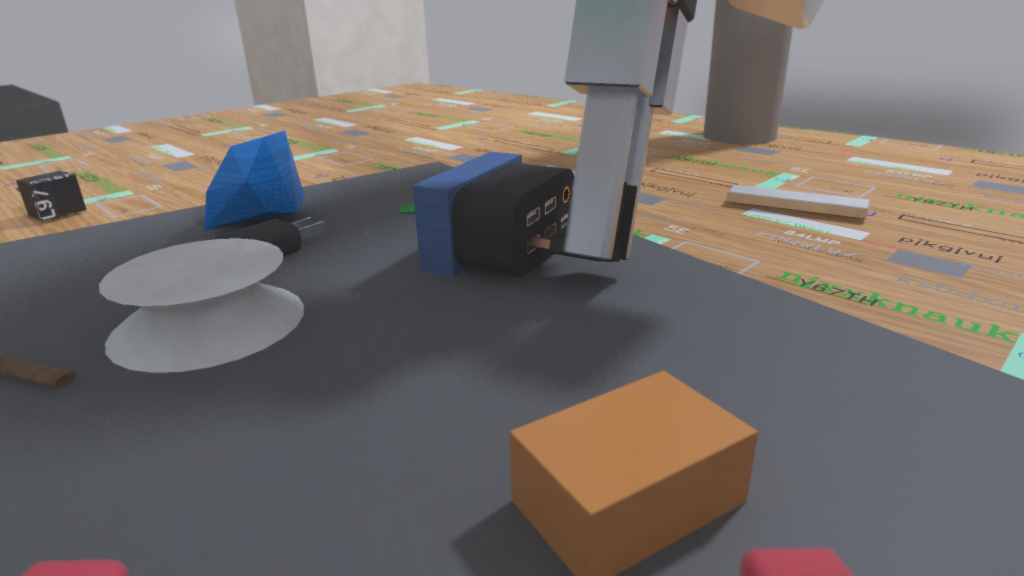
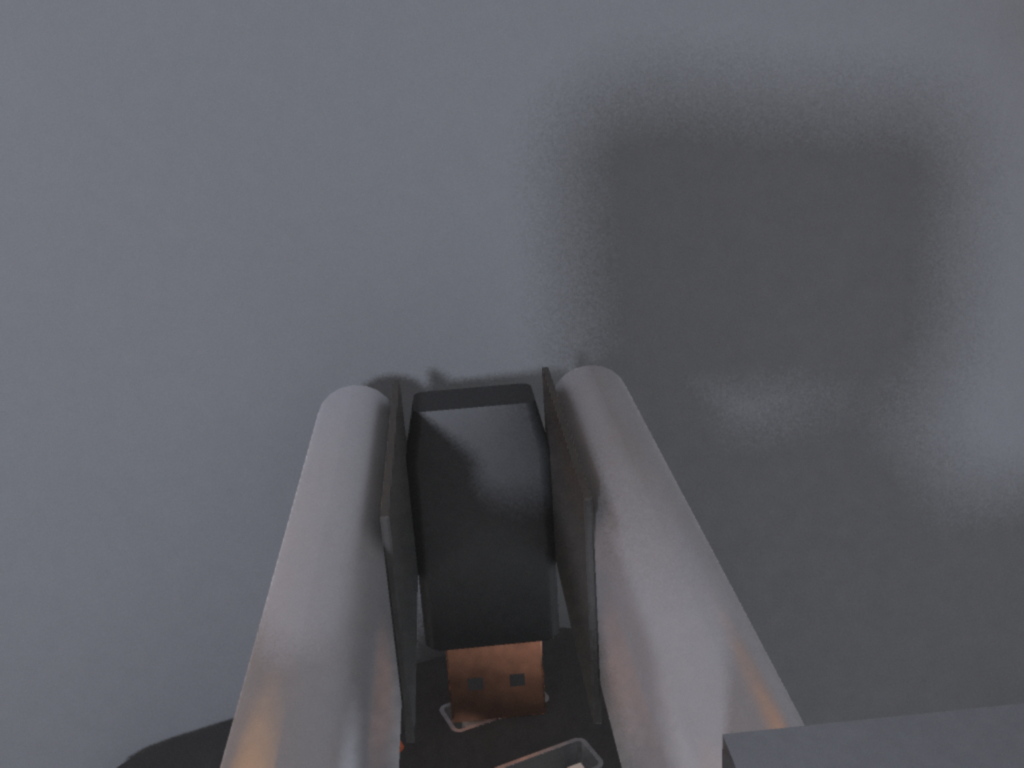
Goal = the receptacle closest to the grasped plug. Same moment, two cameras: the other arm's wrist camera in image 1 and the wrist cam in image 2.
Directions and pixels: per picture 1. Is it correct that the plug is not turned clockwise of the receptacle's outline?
No

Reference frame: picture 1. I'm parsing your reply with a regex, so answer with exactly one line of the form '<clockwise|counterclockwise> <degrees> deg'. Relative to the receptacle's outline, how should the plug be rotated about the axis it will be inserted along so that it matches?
counterclockwise 21 deg

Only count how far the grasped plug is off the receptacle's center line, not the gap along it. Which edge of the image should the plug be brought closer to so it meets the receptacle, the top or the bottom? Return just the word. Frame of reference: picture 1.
bottom
